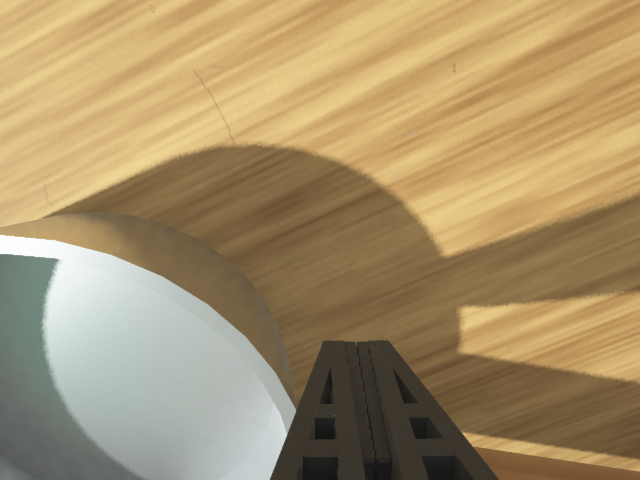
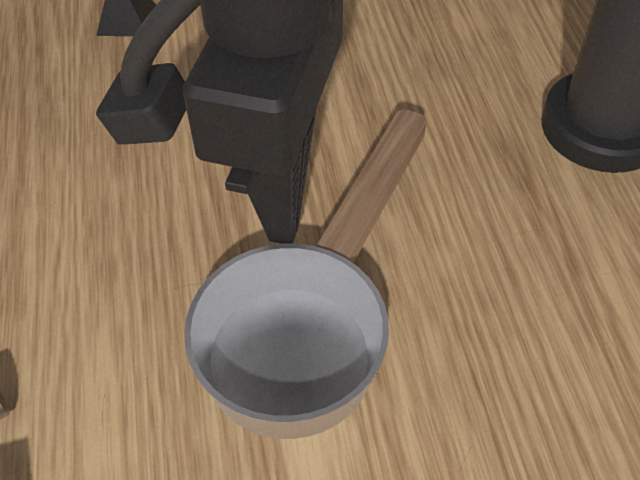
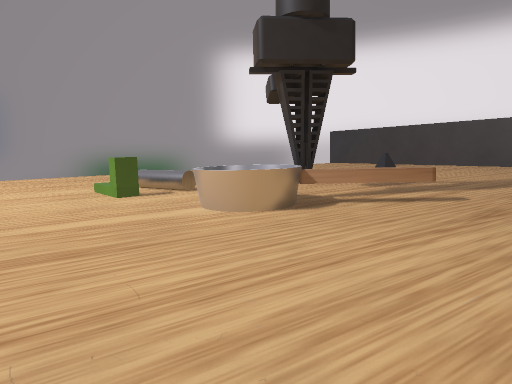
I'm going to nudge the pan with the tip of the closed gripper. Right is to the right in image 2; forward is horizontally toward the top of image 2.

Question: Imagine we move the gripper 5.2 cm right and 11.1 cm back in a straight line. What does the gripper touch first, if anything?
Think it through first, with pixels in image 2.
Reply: Path of the gripper's tip: [283, 234] to [374, 397]
Height above the table: 3.0 cm to 3.0 cm
After 0.4 cm, a finger hits the pan at [294, 244].
Answer: The pan
